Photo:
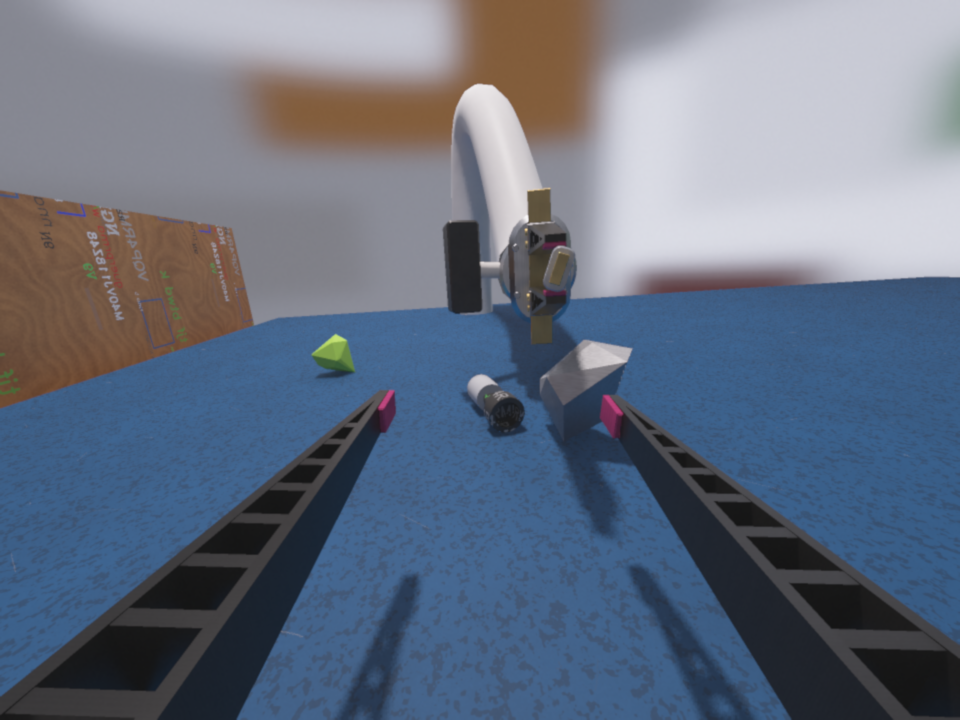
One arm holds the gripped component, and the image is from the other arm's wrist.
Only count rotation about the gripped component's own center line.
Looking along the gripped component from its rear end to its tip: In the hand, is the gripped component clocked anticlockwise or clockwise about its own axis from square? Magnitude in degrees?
Anticlockwise, 19°

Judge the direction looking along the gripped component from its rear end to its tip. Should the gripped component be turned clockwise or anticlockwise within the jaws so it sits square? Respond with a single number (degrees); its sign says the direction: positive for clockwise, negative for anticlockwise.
19

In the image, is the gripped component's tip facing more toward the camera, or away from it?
Toward

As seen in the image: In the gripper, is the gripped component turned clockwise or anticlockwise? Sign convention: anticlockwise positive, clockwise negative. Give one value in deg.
-19

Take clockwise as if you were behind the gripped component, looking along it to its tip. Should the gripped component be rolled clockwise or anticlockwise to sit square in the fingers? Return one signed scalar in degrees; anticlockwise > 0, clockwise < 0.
-19
